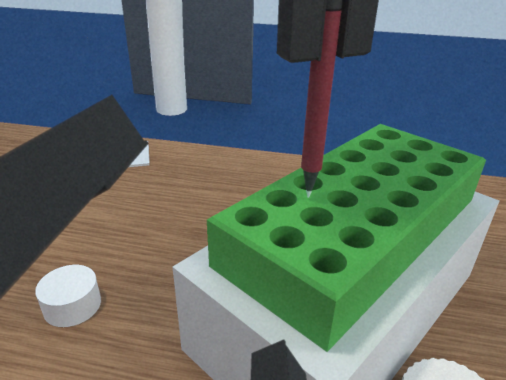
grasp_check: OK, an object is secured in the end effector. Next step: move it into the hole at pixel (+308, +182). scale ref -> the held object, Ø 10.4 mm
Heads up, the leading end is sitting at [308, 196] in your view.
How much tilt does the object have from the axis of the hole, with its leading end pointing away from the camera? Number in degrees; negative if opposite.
0
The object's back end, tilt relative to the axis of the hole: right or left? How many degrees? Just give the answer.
0°
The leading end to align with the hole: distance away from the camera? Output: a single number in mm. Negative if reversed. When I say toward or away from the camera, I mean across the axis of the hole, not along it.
17.4
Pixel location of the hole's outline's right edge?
[322, 184]
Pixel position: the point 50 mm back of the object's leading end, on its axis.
[318, 104]
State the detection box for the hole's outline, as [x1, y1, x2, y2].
[293, 175, 322, 190]
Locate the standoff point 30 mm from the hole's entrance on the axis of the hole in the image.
[313, 132]
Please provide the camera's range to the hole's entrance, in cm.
23.9 cm
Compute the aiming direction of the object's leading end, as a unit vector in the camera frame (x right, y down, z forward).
[-0.02, 0.84, 0.54]
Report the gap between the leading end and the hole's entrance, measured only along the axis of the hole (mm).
1.7 mm
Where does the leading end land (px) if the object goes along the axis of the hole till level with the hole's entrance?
[307, 199]
